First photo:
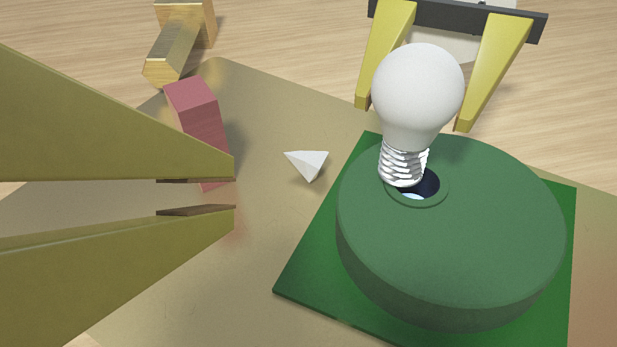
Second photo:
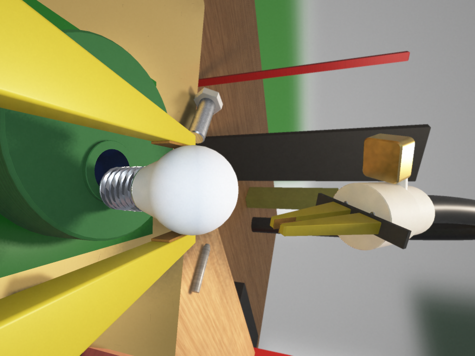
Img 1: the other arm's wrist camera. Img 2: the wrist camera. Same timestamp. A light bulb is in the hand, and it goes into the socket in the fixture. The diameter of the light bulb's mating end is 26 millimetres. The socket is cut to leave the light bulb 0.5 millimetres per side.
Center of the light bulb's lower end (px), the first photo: (399, 173)
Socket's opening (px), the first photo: (416, 181)
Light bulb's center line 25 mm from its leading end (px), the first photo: (406, 138)
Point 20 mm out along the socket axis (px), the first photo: (421, 156)
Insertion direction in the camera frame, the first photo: [0.03, 0.69, 0.72]
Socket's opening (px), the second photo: (113, 171)
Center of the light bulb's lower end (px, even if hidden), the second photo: (117, 188)
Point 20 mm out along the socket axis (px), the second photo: (141, 171)
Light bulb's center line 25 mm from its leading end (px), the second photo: (149, 189)
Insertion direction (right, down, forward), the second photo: [-0.96, 0.00, 0.30]
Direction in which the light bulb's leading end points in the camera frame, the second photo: [-0.91, 0.00, 0.41]
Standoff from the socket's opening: 2.5 mm
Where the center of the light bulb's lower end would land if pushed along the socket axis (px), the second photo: (114, 188)
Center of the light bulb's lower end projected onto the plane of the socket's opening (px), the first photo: (398, 176)
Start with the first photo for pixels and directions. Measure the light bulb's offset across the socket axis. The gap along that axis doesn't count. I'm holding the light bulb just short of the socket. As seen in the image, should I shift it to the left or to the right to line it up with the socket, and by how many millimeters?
To the right, 10.1 mm
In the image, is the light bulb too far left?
Yes
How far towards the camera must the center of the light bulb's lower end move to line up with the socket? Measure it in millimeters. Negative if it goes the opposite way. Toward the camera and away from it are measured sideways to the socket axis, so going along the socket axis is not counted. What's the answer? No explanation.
+0.8
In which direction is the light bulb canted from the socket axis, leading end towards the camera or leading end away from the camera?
Towards
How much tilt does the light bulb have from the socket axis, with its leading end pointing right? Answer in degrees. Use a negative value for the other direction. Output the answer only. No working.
-1
